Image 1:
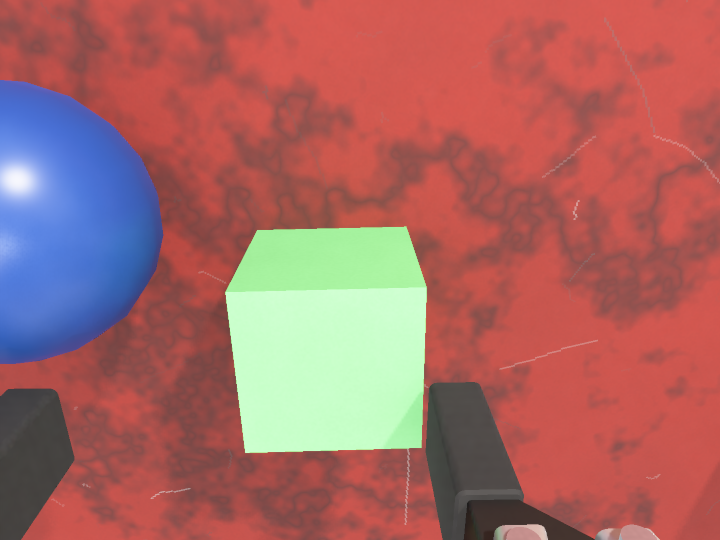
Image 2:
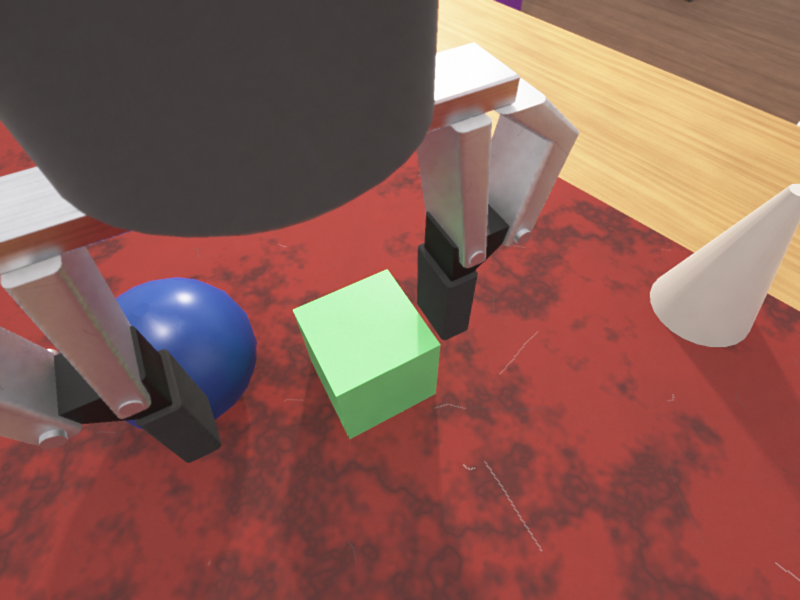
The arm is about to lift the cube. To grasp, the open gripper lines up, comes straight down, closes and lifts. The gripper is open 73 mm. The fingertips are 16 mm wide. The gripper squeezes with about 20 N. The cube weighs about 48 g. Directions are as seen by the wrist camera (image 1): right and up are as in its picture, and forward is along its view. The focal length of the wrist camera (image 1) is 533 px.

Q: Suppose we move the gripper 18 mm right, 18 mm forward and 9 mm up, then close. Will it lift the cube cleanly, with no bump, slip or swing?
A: Yes
